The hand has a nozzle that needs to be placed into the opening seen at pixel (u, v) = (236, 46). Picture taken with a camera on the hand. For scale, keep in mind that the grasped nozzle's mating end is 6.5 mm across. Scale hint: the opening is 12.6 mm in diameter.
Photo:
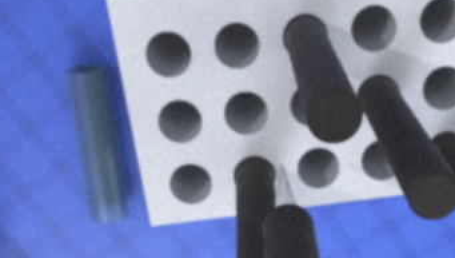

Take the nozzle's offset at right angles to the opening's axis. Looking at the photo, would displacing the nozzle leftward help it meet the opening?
Yes

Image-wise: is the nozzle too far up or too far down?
Too far down

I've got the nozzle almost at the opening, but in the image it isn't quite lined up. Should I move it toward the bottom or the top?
top

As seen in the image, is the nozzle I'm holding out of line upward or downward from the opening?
downward
